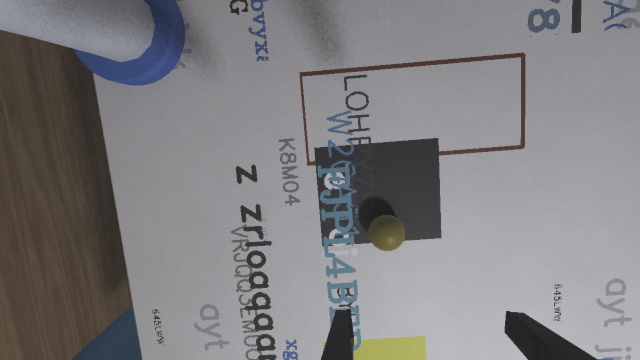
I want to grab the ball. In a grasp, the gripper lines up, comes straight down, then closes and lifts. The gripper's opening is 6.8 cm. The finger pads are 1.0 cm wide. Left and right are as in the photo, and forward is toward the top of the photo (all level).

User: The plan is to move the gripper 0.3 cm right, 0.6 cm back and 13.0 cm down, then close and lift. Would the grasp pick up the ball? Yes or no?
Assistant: No

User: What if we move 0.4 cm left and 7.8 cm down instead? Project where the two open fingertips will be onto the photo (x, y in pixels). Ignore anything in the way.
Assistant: (337, 255) and (439, 255)

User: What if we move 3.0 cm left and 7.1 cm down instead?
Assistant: (297, 258) and (402, 259)

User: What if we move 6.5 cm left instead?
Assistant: (206, 317) and (357, 319)

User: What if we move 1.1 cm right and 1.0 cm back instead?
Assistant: (374, 339) and (527, 341)

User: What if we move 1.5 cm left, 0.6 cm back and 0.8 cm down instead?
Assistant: (317, 321) and (462, 323)

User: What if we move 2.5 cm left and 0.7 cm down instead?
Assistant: (295, 309) and (441, 311)

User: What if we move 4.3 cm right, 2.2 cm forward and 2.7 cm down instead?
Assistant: (432, 250) and (568, 251)
